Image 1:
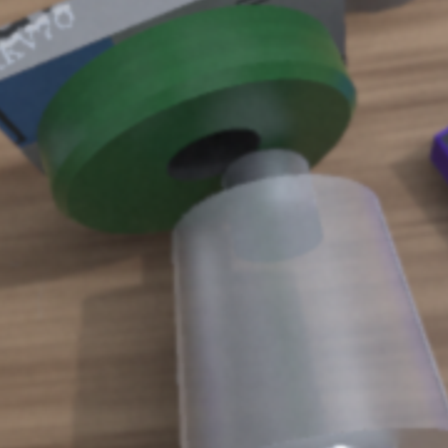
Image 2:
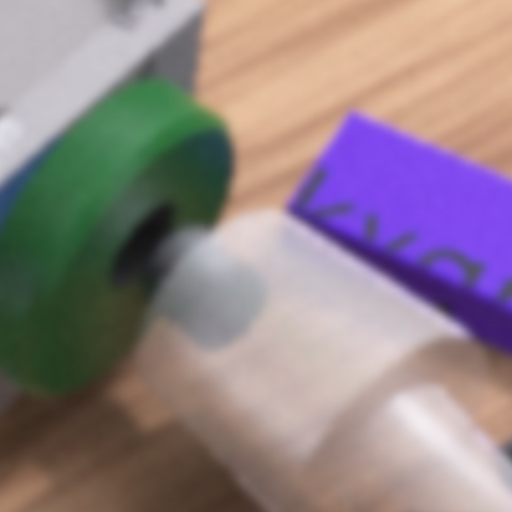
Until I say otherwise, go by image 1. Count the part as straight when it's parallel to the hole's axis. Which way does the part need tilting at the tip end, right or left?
Left

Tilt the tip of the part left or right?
Left

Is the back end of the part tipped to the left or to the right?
left

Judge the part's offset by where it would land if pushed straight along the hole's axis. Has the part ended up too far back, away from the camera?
Yes

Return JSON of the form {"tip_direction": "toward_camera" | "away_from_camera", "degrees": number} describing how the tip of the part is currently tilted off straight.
{"tip_direction": "away_from_camera", "degrees": 7}

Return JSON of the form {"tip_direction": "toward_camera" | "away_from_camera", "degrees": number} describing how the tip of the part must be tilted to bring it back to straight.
{"tip_direction": "toward_camera", "degrees": 7}

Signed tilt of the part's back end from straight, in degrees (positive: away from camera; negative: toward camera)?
-7°

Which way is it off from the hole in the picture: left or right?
Right

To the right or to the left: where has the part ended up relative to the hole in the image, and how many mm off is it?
To the right, 6.6 mm

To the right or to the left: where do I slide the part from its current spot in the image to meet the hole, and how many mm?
To the left, 6.6 mm
